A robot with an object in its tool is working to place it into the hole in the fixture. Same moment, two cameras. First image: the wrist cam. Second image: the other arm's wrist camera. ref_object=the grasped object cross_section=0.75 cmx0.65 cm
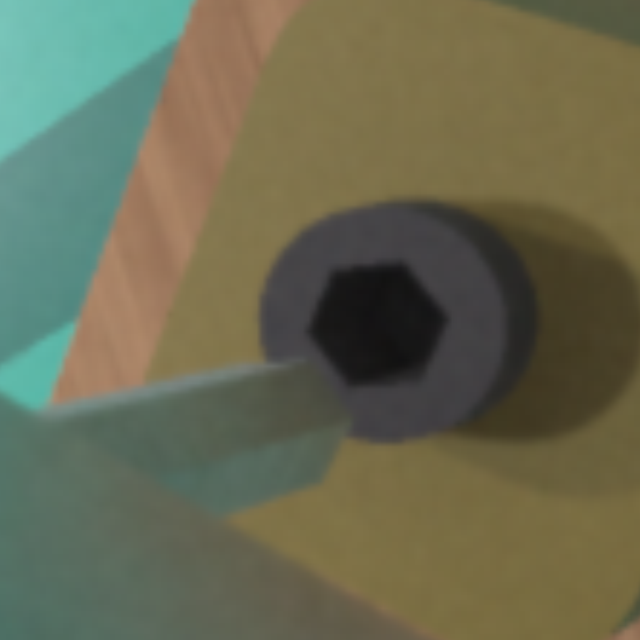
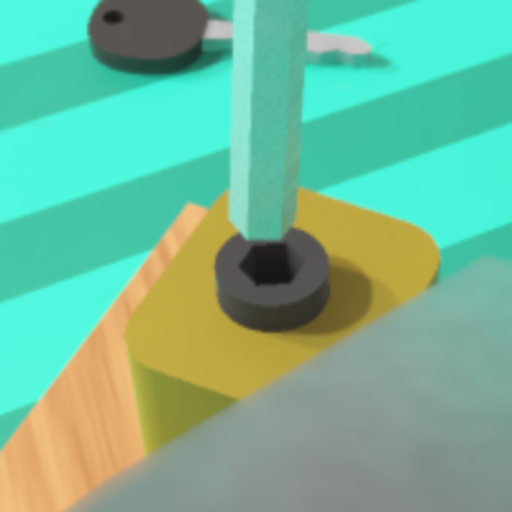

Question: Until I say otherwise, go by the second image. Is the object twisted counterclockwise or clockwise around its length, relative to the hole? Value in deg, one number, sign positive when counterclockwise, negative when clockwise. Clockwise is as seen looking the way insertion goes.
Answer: -1
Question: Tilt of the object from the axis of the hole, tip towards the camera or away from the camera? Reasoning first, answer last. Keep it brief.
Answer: Tip at (262, 223)
20 mm back along its center line: (268, 79)
If it were straight, that would be at (253, 84)
The difference has a component of 5.2 px away from the camera
At about 6.17 px/mm, that's 5.2 / 6.17 = 0.8 mm
Its rear end leans asin(0.8 / 20) = 2° that way, so its tip points towards the camera
Answer: Towards
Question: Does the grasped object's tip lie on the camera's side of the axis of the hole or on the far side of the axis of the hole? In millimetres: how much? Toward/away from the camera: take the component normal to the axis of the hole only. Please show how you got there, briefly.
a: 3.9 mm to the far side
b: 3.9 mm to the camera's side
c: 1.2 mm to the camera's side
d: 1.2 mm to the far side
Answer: The second image: tip at (262, 223), hole at (271, 264)
The first image: tip at (284, 421), hole at (375, 325)
Let g be the gap along the axis, d the offset away from the second image's camera, and s the offset to the right in the second image
s ≈ -0.8 mm
In the second image it looks 4.7 mm out along the axis: 0.7 g + 0.71 d = 4.7
In the first image it looks 3.7 mm across the axis (down is positive): -0.98 d + 0.2 s = 3.7
Solving: g = 10.7 mm, d = -3.9 mm
Answer: b
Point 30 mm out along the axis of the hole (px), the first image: (98, 402)
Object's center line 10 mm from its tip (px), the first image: (206, 443)
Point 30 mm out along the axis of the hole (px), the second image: (259, 65)
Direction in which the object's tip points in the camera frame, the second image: [-0.13, 0.67, 0.73]
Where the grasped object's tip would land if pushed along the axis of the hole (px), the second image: (266, 287)
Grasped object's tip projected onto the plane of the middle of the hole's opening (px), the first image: (370, 393)
